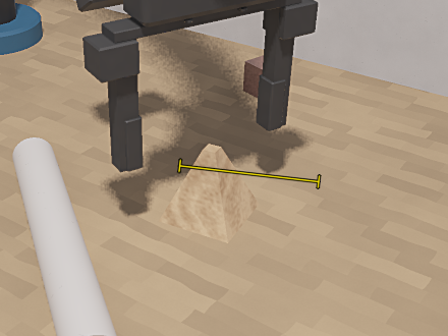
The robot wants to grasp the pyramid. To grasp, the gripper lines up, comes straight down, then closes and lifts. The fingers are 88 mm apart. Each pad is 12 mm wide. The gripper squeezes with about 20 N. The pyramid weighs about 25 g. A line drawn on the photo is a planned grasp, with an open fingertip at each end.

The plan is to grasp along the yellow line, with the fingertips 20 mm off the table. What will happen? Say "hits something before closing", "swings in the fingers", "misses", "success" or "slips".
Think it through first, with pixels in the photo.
Open fingertips: (179, 165) and (318, 181)
Way in: clear.
The fingers overlap it by 9 mm from their tips.
They meet a corner or a slope.
That's too steep for friction to hold.
Answer: slips
